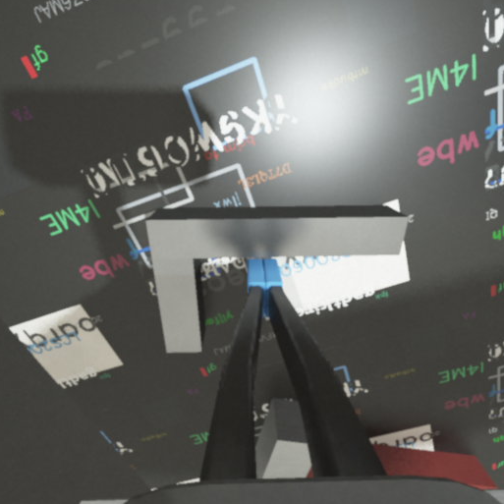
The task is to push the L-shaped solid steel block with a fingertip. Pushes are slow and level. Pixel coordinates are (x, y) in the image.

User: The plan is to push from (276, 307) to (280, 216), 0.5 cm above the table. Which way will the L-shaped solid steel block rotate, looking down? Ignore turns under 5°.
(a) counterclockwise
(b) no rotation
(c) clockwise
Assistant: a

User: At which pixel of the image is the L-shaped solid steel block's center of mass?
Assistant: (242, 254)

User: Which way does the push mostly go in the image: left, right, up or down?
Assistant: up
